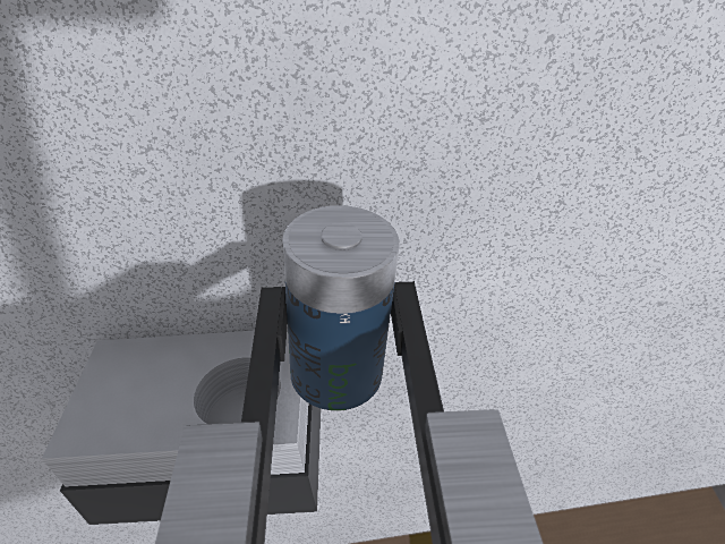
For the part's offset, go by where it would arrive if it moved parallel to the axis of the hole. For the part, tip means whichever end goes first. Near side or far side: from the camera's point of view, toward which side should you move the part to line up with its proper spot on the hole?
Far side
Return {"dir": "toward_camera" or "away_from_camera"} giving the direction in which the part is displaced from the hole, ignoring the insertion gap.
{"dir": "toward_camera"}
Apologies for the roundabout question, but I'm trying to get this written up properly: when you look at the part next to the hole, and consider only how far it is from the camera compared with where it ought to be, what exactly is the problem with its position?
It's too close to the camera
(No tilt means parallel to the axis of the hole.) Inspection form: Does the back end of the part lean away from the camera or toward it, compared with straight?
The back end leans 3° toward the camera.
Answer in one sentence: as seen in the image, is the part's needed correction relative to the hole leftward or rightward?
Its needed correction is leftward.
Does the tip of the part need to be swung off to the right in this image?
Yes.
